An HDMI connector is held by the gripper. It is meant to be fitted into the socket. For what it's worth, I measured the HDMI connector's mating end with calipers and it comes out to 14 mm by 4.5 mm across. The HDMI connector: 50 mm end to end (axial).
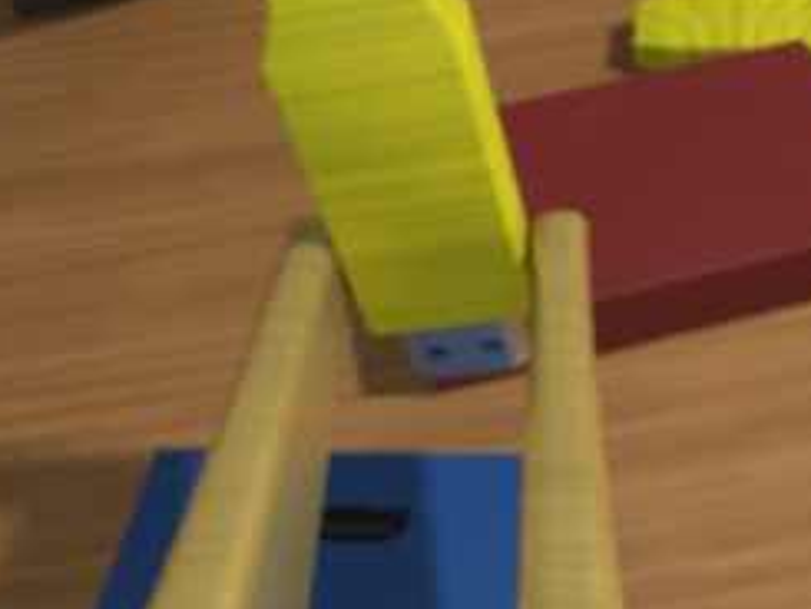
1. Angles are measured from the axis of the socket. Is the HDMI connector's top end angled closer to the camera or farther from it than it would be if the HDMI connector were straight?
It's angled farther from the camera.
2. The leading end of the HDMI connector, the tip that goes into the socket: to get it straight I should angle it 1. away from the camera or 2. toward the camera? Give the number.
1
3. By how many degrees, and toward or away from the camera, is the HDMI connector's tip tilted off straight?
5 degrees, toward the camera.
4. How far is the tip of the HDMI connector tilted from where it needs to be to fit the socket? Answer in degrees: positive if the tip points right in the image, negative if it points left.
+5°
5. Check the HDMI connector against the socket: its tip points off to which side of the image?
Right
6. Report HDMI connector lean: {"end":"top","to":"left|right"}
{"end":"top","to":"left"}
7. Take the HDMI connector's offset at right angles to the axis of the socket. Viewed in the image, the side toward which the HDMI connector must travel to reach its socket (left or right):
Left
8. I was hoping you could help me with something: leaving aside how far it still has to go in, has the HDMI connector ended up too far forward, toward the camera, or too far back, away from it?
back
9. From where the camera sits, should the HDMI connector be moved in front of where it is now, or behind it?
in front
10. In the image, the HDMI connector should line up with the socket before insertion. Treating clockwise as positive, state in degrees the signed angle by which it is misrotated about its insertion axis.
-4°
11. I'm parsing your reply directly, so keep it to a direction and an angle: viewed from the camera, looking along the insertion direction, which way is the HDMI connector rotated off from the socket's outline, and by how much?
counterclockwise 4°
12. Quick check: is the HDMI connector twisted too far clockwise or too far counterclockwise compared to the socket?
counterclockwise
